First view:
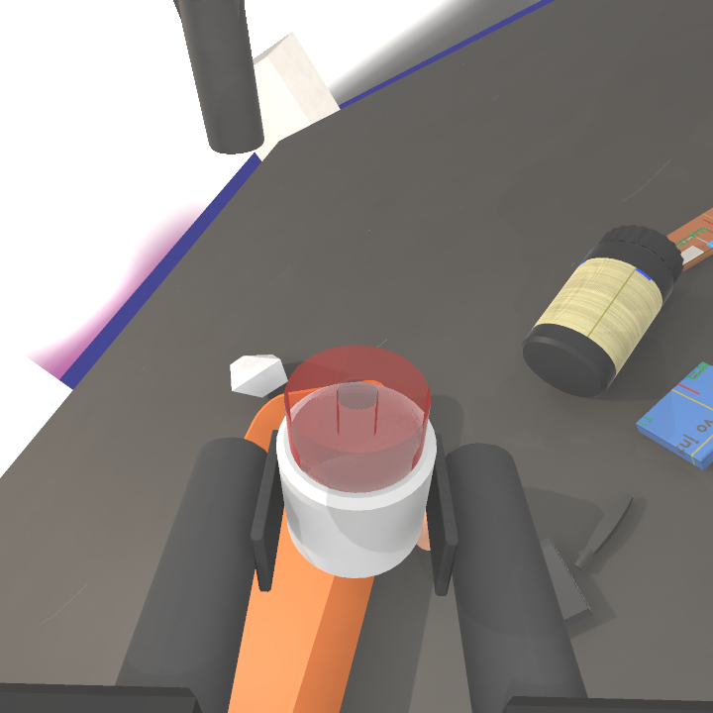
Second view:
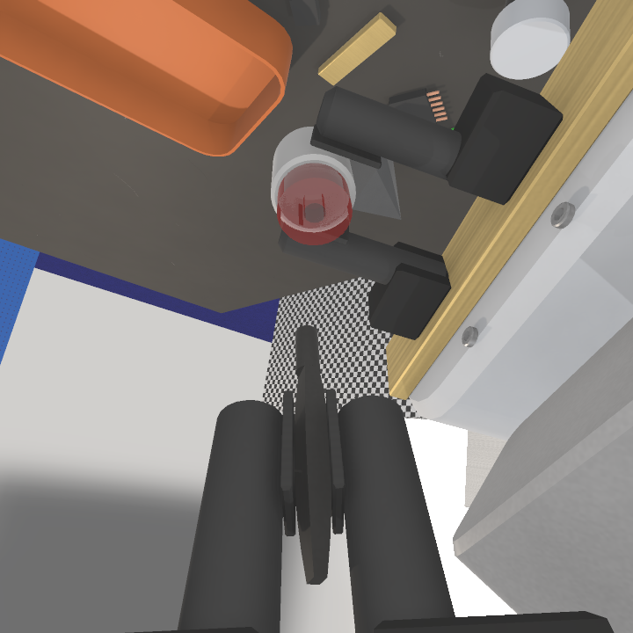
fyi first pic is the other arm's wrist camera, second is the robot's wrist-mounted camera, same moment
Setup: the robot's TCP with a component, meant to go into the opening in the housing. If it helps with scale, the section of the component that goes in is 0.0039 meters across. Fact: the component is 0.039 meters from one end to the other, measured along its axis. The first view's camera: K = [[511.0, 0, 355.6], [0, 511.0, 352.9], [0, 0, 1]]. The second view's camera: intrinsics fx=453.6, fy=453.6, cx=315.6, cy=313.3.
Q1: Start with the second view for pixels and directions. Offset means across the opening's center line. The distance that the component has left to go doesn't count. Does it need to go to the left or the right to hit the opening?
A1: right
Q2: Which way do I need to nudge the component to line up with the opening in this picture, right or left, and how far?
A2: Right, 2.6 mm
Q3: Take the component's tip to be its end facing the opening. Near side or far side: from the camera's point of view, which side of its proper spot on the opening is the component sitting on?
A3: Far side
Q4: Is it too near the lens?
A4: No
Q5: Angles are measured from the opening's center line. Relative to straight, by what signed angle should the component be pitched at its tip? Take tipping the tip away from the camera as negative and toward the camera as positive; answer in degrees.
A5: -3°
